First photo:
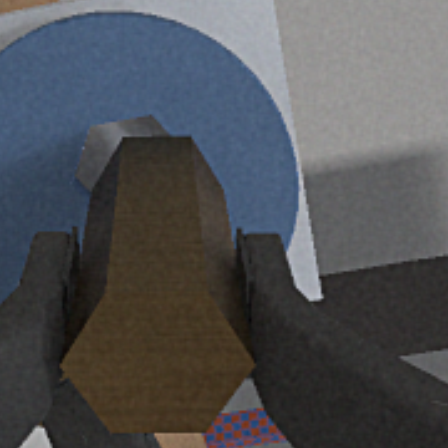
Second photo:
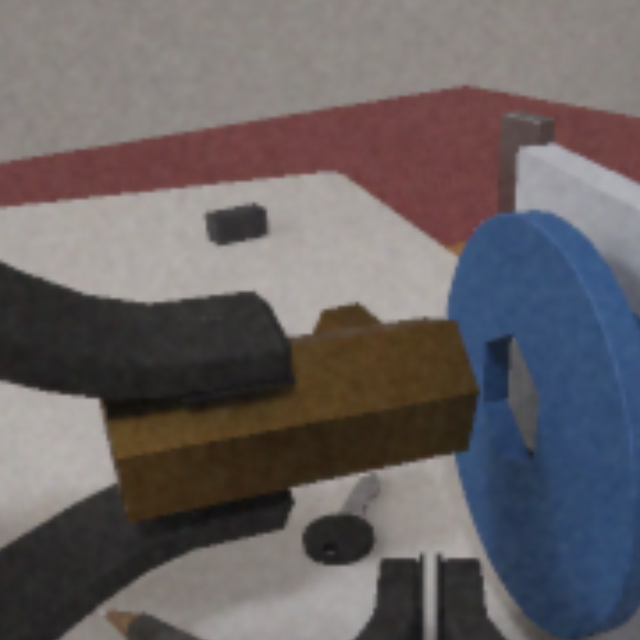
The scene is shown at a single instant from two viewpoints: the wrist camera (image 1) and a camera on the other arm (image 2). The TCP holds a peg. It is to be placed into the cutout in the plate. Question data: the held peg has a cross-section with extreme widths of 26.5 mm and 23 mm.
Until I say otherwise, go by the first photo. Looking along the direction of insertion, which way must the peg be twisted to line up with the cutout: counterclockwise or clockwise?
counterclockwise

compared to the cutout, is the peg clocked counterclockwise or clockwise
clockwise

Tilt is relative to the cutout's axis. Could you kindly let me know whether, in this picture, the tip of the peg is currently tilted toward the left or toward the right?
The tip is tilted toward the left.

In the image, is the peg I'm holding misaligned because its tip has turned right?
No

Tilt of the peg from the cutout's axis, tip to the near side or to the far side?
Near side

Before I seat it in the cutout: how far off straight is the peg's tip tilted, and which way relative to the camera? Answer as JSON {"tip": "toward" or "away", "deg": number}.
{"tip": "toward", "deg": 3.3}

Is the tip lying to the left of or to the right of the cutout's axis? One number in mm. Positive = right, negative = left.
+5.9

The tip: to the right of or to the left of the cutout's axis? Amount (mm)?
Right, 5.9 mm

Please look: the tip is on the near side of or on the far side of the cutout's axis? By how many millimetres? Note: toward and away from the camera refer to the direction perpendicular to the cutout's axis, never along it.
Near side, 2.0 mm
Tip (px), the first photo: [157, 190]
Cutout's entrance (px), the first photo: [132, 172]
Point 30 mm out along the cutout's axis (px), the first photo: [119, 226]
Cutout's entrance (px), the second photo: [508, 400]
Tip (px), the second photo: [446, 382]
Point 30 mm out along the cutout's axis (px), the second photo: [356, 427]
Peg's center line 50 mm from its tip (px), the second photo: [164, 432]
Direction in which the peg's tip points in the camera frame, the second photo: [0.91, -0.21, 0.36]
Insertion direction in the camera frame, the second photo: [0.94, -0.20, 0.28]
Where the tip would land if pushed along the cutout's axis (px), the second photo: [511, 371]
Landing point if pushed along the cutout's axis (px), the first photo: [160, 169]
